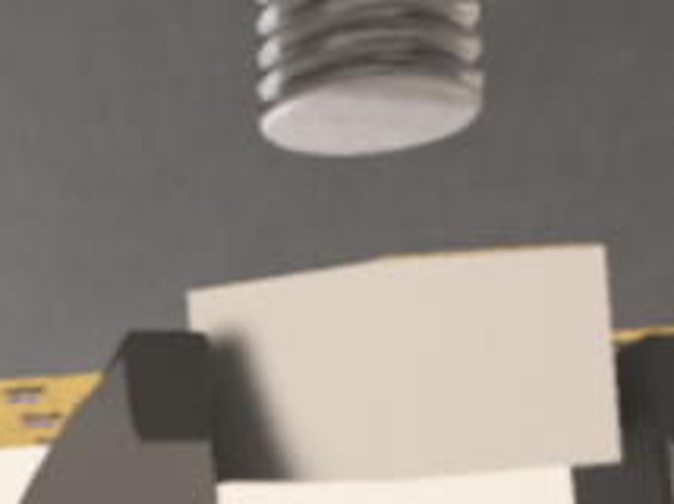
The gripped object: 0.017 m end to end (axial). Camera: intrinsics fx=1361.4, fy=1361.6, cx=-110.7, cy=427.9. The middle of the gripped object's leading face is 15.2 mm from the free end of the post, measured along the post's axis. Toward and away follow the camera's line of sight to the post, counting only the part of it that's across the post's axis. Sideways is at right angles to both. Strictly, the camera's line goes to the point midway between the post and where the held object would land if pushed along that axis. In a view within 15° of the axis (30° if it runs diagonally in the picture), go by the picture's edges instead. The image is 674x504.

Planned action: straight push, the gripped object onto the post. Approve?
No. Swing the gripped object's tail end 2 deg to the left and 8 deg toward the viewer, pivoting on its leading end. Shift the gripped object 1.3 mm to the left and 4.1 mm away from the viewer. Then slide it straight on.
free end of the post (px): (369,123)
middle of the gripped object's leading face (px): (390,274)
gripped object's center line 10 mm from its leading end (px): (399,387)
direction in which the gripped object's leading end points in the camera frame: [-0.08, -1.00, 0.00]
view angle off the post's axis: 72 deg
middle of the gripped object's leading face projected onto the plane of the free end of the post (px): (383,107)
